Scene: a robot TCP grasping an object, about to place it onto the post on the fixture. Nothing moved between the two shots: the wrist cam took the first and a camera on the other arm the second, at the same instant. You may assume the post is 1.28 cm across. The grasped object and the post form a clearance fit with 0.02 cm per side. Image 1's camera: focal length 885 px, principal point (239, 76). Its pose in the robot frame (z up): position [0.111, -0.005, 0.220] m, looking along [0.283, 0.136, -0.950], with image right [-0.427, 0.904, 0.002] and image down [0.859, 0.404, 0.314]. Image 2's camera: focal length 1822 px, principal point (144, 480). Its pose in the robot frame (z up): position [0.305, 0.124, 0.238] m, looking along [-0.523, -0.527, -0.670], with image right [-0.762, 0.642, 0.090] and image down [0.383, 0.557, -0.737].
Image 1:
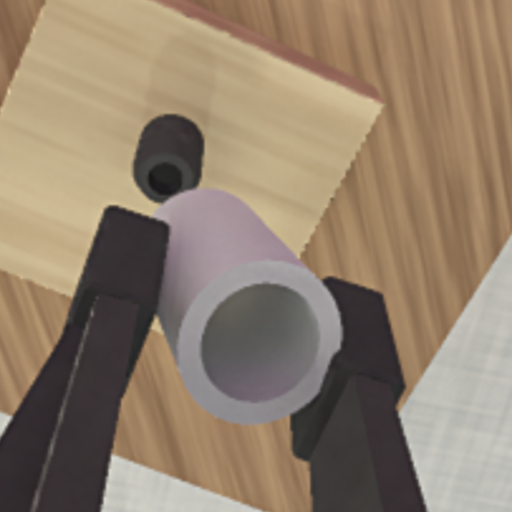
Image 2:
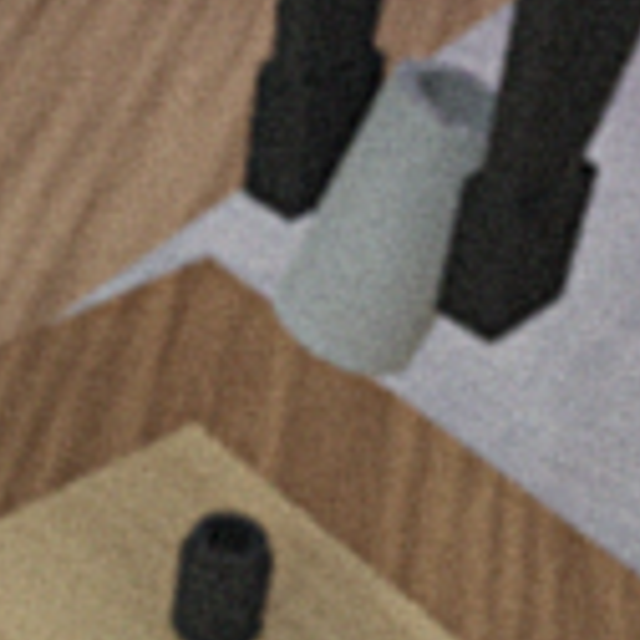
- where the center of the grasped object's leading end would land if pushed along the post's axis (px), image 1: (209, 154)
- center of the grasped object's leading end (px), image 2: (342, 327)
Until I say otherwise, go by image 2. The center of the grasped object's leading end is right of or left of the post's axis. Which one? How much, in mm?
right, 8.7 mm
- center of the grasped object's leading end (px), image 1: (201, 251)
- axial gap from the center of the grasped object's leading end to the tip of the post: 33.9 mm
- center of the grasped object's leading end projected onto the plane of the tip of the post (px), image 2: (299, 535)
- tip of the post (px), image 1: (165, 179)
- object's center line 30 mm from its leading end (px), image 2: (465, 112)
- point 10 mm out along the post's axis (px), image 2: (240, 479)
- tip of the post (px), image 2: (230, 536)
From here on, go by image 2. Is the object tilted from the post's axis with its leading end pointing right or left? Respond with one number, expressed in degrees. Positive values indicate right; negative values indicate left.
-16.4
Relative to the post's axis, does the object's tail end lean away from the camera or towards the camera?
away
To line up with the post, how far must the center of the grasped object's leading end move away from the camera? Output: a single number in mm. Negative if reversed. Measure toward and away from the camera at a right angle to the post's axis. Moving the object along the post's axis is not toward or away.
-2.6
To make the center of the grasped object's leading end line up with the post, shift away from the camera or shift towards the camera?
towards
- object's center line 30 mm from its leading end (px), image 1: (258, 339)
